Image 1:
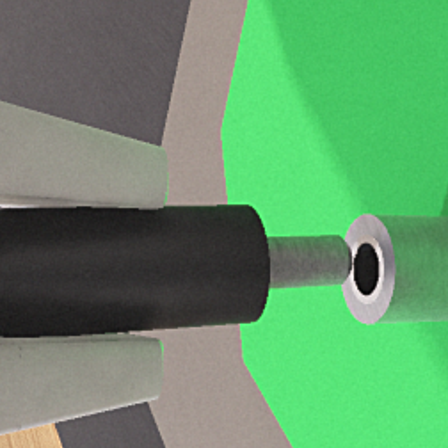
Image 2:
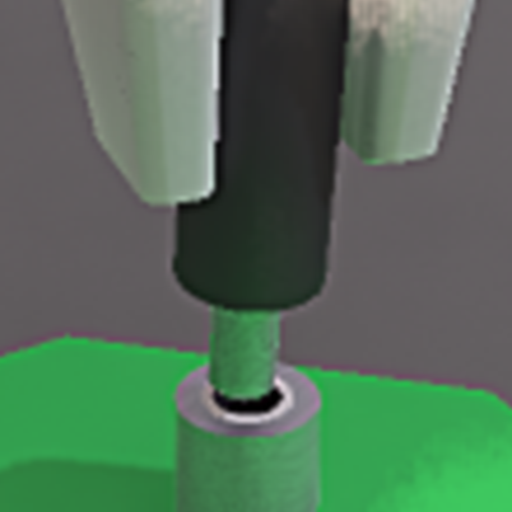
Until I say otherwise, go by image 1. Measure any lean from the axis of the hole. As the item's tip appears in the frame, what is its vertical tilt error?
Tip tilted up

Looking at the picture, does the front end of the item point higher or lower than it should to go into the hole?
higher

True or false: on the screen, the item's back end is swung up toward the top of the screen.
False

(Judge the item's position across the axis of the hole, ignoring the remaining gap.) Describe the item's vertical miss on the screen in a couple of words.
Too far up

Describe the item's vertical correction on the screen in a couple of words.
Move it down

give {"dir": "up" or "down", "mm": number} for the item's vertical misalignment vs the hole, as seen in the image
{"dir": "up", "mm": 1}

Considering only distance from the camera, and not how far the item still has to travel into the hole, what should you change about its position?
Move it closer to the camera

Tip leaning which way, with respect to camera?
Toward the camera.

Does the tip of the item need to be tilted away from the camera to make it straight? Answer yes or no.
yes

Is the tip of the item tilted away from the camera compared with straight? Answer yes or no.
no
